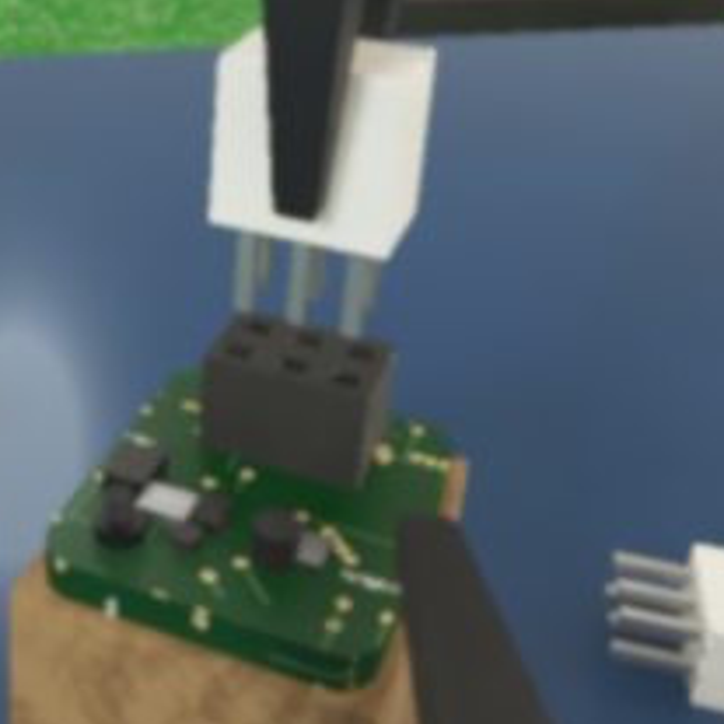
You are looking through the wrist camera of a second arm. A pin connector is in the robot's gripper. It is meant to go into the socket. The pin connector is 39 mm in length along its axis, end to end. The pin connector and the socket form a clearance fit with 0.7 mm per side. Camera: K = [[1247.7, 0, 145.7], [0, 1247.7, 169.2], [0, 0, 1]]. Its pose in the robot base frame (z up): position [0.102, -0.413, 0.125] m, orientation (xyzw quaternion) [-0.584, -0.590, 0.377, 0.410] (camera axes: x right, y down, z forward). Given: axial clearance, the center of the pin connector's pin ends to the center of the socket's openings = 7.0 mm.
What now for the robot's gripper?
It's lined up and straight, so guide it straight in.
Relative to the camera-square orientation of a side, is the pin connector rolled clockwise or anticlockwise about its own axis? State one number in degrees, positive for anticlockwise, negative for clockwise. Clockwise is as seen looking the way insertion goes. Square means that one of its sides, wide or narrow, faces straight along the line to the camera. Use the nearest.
-15
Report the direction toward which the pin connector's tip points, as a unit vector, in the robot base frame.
[0.00, 0.01, -1.00]
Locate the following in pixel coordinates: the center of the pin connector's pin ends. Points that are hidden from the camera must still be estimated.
[305, 308]
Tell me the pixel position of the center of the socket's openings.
[301, 350]
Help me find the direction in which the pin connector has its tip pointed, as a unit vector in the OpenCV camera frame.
[-0.04, 0.92, 0.38]
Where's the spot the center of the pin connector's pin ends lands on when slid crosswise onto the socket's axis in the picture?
[305, 308]
